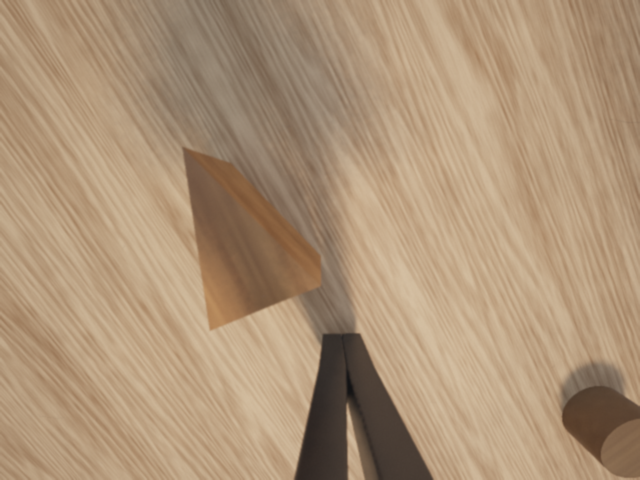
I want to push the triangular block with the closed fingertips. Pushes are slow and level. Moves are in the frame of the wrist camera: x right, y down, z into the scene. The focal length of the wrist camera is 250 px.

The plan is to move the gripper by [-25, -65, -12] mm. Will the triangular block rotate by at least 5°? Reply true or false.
true

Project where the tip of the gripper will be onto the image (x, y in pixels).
[291, 221]
